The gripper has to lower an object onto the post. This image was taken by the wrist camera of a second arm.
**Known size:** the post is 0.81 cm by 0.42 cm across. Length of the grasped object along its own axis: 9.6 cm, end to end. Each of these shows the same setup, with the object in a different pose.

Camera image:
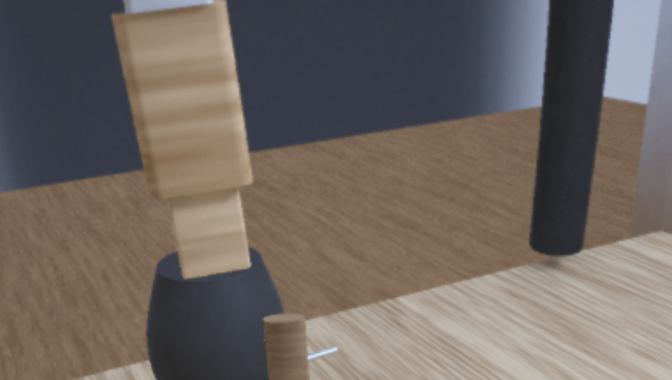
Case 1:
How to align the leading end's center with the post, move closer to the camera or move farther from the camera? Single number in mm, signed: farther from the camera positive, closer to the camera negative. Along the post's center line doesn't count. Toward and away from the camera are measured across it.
1.5
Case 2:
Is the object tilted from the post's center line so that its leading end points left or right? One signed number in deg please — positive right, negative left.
3
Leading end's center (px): [215, 266]
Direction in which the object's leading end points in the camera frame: [0.11, 0.89, 0.45]

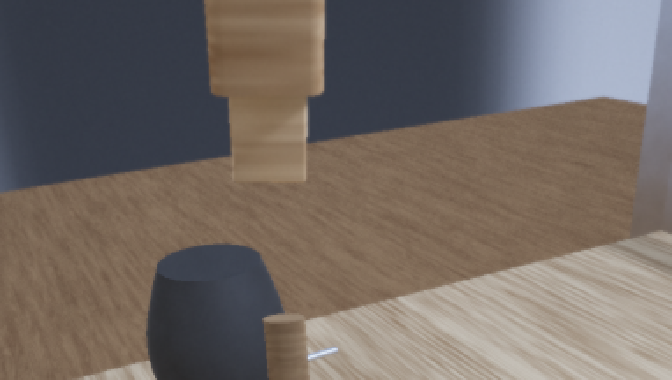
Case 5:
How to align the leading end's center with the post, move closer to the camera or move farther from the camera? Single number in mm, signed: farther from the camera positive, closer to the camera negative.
3.3
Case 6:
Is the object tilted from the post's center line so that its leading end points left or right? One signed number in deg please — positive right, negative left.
-3
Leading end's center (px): [269, 172]
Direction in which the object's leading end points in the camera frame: [-0.02, 0.79, 0.61]

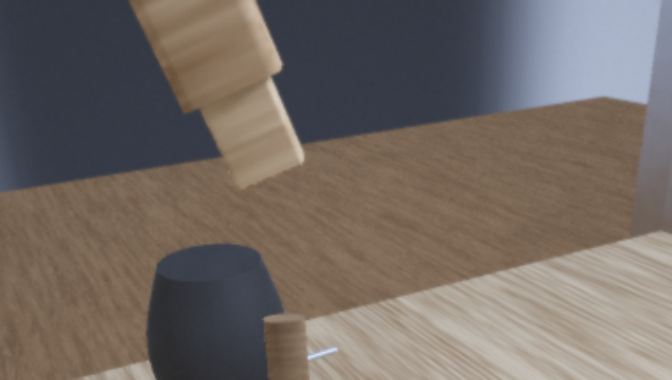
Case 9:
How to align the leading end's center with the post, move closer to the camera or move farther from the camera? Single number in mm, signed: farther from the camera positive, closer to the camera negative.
0.0
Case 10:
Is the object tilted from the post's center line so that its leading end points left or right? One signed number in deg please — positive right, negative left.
20
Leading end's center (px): [271, 172]
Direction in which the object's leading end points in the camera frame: [0.38, 0.82, 0.43]

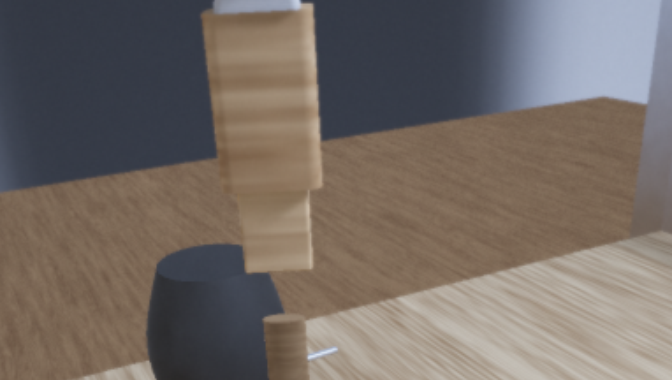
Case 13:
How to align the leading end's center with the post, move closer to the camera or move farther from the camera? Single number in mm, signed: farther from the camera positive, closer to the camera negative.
0.0
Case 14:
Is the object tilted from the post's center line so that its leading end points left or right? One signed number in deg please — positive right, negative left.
0
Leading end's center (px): [279, 263]
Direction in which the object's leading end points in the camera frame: [0.05, 0.89, 0.46]

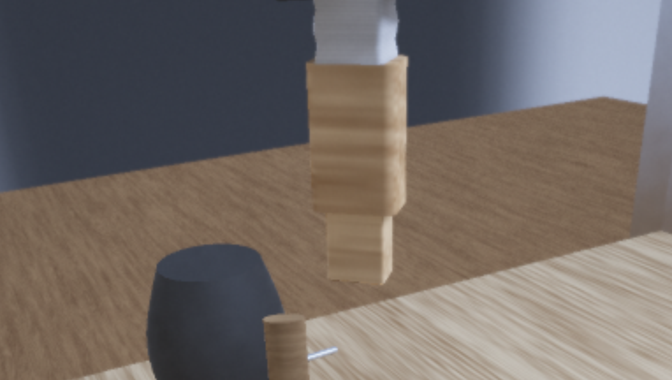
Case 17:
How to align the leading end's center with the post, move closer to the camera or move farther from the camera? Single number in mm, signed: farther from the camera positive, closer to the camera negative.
-18.8
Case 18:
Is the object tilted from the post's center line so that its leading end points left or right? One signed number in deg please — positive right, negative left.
-1
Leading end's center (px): [360, 275]
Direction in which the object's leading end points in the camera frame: [0.03, 0.89, 0.46]

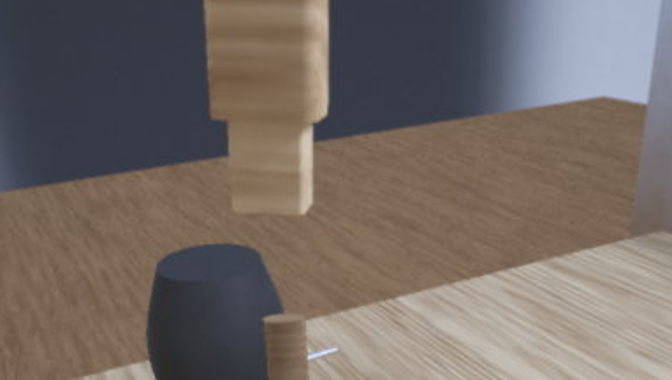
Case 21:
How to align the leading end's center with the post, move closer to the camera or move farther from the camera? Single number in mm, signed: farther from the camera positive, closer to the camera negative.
7.2
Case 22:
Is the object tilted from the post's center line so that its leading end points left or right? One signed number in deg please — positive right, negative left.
-3
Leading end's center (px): [272, 208]
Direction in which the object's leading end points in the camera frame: [-0.01, 0.90, 0.43]

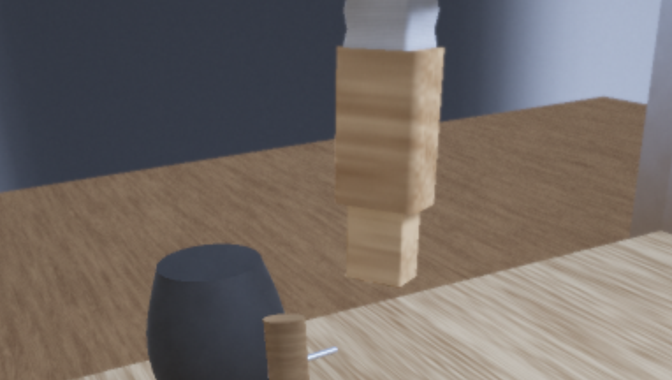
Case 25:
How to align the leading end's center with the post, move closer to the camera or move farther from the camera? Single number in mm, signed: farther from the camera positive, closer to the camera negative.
-11.1
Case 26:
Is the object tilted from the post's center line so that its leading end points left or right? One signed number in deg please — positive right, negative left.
-3
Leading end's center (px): [381, 277]
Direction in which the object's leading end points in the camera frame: [-0.01, 0.91, 0.42]

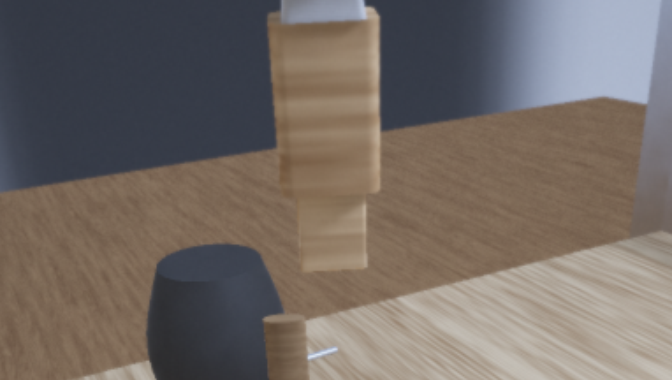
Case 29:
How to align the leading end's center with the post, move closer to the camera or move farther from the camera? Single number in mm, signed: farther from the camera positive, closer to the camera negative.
-2.6
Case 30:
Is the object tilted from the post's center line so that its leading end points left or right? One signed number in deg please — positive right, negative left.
0
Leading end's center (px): [332, 261]
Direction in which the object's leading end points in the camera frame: [0.04, 0.85, 0.53]
